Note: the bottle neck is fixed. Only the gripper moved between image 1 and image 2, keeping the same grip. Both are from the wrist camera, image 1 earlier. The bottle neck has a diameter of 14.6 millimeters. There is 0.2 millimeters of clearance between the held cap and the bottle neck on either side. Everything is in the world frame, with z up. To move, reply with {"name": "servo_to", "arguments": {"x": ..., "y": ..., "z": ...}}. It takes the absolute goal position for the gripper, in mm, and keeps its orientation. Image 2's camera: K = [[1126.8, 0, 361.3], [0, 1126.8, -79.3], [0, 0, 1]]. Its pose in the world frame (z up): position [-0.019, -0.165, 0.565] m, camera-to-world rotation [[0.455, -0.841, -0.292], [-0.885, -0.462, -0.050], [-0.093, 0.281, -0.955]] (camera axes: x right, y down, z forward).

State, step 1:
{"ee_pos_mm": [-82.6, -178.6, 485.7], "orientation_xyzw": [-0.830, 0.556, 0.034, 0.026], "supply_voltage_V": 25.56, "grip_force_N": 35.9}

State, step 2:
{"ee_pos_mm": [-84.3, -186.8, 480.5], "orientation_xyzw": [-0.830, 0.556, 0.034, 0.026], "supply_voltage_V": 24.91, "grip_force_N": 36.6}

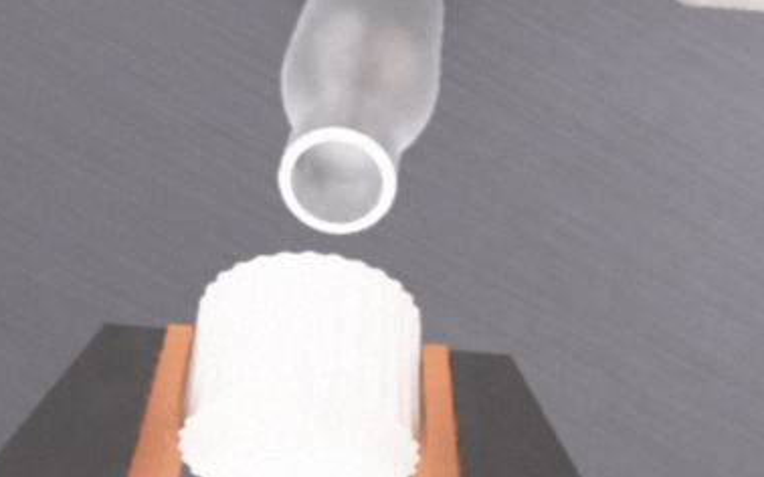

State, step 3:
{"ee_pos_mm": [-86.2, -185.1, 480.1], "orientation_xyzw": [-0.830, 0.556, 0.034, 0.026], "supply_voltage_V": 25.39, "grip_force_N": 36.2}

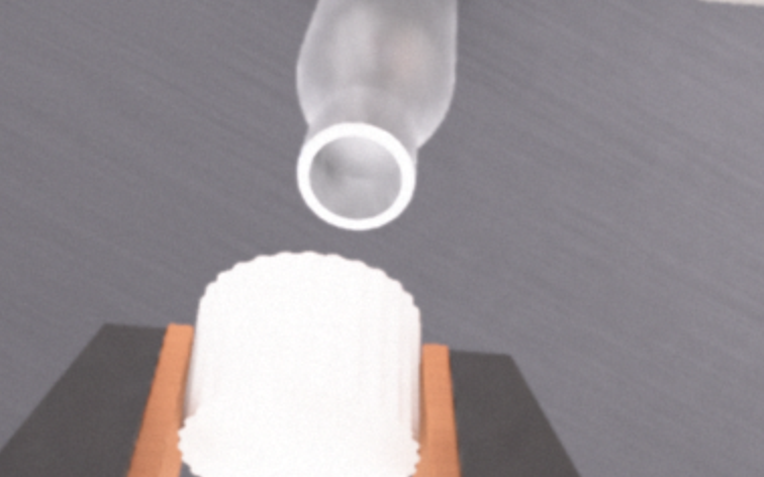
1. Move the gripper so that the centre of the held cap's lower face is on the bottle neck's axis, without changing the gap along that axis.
{"name": "servo_to", "arguments": {"x": -90.5, "y": -188.1, "z": 480.1}}
